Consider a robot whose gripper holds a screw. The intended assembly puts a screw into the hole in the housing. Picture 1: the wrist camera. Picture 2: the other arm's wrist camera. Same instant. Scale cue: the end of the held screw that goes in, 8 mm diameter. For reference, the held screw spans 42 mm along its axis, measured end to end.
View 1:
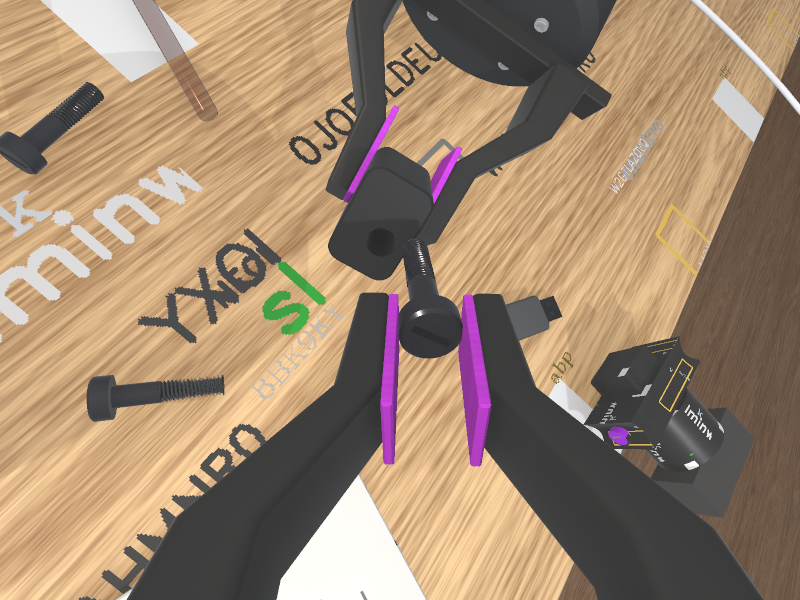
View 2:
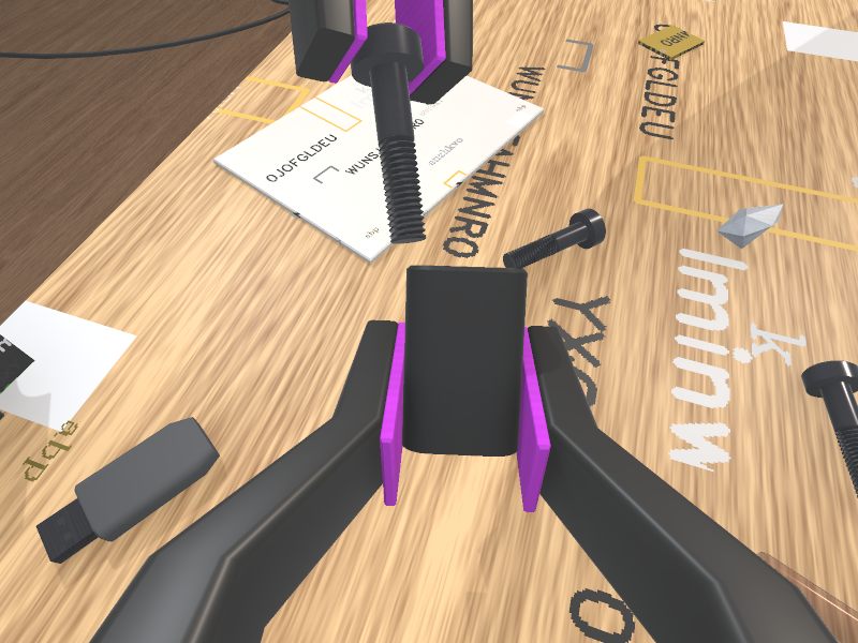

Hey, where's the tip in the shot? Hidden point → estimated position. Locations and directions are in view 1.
[414, 249]

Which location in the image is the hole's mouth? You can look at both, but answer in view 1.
[381, 242]

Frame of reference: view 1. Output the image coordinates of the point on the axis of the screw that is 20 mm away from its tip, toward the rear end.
[421, 284]

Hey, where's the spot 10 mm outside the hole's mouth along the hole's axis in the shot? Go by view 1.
[378, 254]

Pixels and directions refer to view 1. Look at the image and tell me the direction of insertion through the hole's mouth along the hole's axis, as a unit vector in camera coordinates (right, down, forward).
[0.03, -0.46, 0.89]

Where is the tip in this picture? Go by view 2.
[408, 241]

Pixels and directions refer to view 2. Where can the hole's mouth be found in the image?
[450, 266]

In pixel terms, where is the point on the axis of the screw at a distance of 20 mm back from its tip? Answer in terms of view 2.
[397, 146]

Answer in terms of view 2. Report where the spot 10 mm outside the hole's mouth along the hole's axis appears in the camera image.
[452, 220]

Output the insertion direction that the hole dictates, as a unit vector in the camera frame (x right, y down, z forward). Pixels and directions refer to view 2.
[-0.03, 0.99, 0.12]

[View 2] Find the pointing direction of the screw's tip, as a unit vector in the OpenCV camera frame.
[0.12, 0.99, 0.04]

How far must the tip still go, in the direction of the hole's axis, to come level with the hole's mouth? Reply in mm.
5.0 mm

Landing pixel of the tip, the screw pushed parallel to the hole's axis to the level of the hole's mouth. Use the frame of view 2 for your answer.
[407, 264]

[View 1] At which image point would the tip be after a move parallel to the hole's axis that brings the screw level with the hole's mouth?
[414, 243]

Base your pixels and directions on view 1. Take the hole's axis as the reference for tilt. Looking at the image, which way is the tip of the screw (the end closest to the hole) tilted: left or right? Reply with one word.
left

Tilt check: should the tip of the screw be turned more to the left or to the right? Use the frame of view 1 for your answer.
right

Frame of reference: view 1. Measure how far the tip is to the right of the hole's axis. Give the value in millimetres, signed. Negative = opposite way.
+10.6

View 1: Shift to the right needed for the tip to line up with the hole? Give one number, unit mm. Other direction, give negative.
-10.6

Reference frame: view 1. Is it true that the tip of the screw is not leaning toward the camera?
No

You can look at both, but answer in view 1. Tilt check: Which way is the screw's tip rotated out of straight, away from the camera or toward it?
The tip is rotated 7° toward the camera.

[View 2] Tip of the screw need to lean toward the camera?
No

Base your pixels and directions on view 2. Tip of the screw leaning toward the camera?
Yes
